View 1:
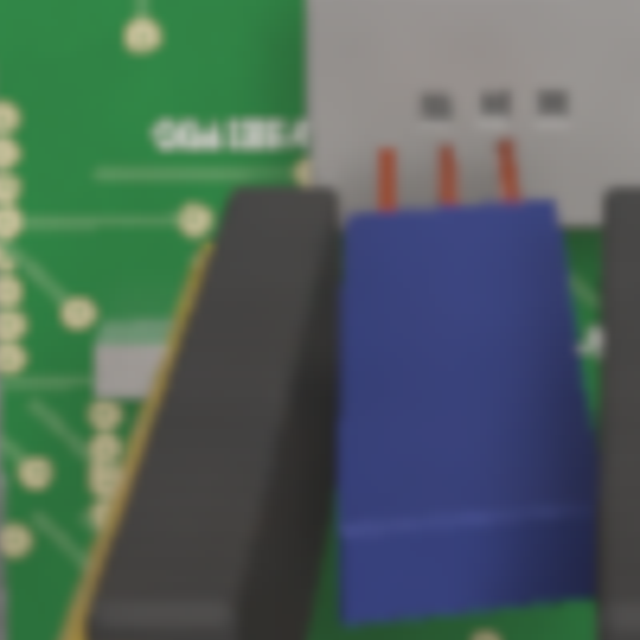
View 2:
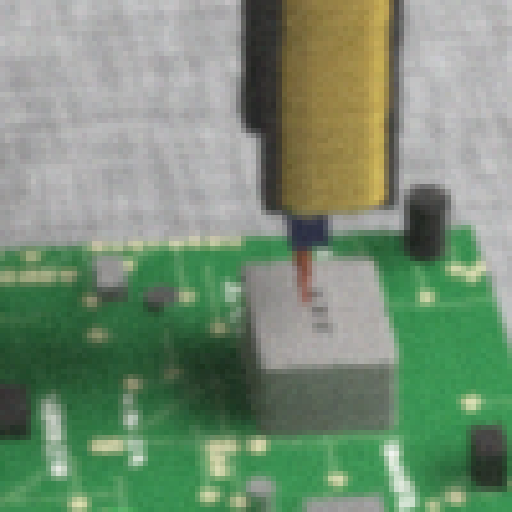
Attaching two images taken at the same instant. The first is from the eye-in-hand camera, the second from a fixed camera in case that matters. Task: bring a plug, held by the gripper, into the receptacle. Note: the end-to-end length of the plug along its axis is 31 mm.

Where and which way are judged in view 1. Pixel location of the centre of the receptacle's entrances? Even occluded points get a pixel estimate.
[493, 108]
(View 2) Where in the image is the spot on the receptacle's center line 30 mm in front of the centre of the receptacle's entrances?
[322, 74]
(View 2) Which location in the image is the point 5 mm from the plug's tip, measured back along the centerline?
[302, 247]
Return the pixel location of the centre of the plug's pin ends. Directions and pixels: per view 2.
[301, 282]
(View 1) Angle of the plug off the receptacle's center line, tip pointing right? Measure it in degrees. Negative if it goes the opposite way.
-6
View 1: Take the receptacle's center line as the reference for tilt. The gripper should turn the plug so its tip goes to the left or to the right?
So the tip goes to the right.
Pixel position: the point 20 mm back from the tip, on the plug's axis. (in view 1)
[461, 386]
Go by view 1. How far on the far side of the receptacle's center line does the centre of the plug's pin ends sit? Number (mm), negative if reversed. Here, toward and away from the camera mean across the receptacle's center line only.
1.8
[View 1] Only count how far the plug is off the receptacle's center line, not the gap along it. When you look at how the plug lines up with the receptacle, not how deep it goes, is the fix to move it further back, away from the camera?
No
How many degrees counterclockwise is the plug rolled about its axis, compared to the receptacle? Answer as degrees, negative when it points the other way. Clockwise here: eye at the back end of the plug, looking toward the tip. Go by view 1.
0
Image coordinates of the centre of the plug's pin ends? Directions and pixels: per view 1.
[446, 151]
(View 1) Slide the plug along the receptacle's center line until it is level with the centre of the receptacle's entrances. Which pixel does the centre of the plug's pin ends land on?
[448, 133]
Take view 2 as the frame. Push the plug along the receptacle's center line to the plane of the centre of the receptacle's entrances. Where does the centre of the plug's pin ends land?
[300, 297]
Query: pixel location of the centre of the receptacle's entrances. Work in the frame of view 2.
[317, 309]
